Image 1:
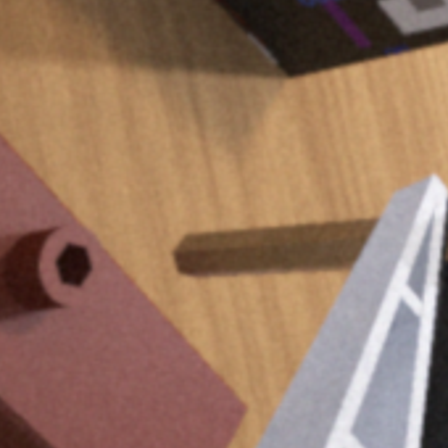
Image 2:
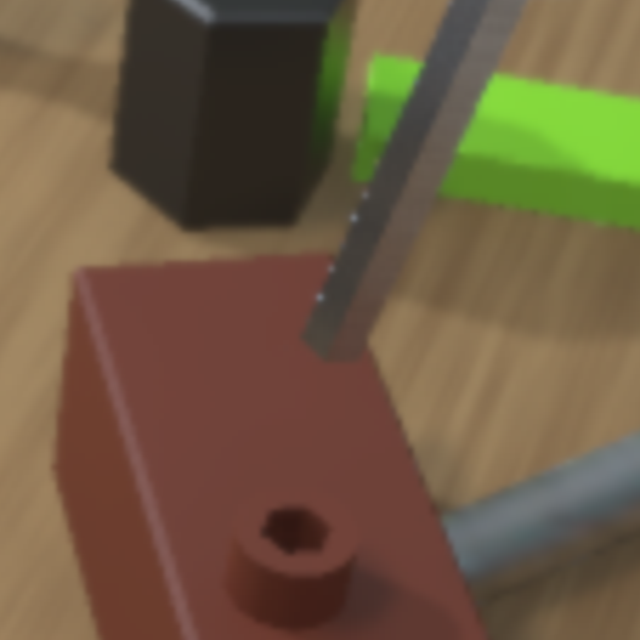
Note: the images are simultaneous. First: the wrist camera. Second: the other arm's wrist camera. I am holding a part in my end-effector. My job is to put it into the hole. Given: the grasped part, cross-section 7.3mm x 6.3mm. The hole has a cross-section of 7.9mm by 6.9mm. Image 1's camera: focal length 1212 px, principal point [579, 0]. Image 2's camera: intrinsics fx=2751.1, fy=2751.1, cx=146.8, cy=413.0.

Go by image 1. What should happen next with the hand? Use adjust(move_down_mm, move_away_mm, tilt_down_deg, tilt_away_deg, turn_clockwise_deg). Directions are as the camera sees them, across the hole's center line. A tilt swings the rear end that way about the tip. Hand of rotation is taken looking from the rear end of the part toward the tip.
adjust(-1.4, -0.5, -3, 10, 1)
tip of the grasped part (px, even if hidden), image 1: [189, 256]
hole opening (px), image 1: [74, 265]
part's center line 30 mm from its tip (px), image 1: [316, 247]
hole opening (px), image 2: [296, 530]
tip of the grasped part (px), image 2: [331, 343]
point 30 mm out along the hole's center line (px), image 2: [336, 316]
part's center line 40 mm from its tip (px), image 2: [472, 36]
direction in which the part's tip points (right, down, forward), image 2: [-0.27, 0.68, 0.68]
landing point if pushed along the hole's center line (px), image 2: [298, 520]
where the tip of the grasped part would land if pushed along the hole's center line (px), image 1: [77, 273]
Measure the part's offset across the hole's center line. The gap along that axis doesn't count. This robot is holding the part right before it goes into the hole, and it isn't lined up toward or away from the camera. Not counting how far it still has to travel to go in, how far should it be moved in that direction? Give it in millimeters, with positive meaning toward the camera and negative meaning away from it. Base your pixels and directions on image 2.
+2 mm
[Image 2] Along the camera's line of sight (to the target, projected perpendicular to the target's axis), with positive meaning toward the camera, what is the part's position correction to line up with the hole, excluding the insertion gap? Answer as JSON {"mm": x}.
{"mm": 2}
